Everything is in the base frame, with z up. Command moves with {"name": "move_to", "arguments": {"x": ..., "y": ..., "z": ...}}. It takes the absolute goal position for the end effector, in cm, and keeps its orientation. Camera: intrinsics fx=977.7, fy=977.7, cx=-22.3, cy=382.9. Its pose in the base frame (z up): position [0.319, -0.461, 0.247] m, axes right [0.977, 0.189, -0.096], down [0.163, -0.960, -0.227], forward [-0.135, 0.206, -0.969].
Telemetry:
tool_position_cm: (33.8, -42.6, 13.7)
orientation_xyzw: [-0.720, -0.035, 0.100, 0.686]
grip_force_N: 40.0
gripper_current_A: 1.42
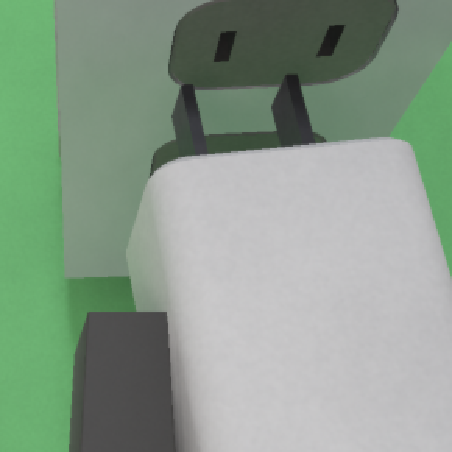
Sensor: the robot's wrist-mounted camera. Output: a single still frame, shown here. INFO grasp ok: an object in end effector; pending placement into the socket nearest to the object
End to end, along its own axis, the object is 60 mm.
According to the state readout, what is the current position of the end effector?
(33.8, -42.6, 13.7)
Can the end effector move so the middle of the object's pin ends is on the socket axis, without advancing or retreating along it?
{"name": "move_to", "arguments": {"x": 34.3, "y": -42.5, "z": 13.8}}
